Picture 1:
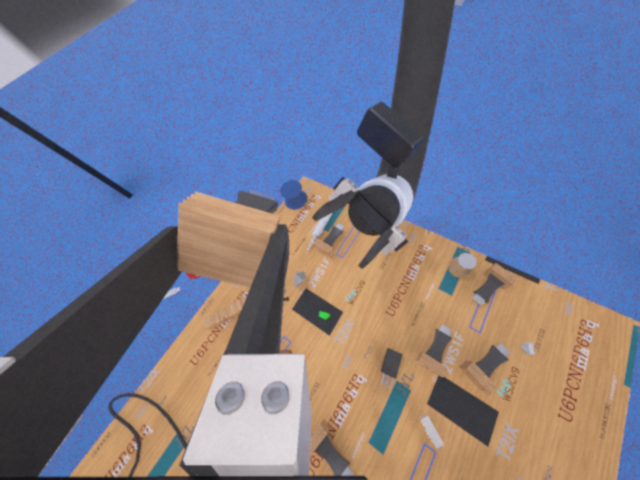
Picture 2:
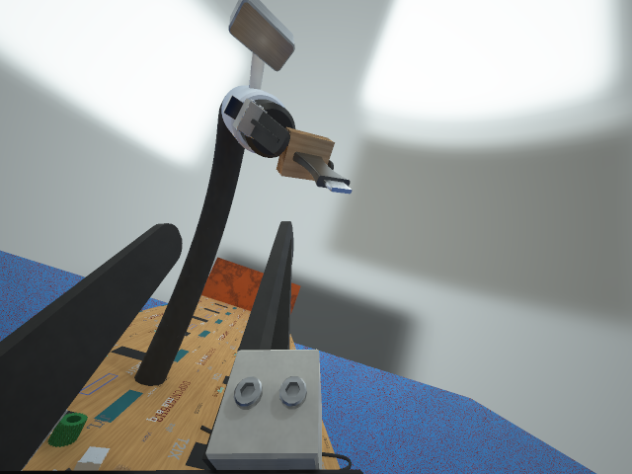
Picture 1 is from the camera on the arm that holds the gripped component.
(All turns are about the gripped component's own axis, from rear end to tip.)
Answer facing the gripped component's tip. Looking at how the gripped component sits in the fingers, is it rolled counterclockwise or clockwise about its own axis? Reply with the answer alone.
Counterclockwise
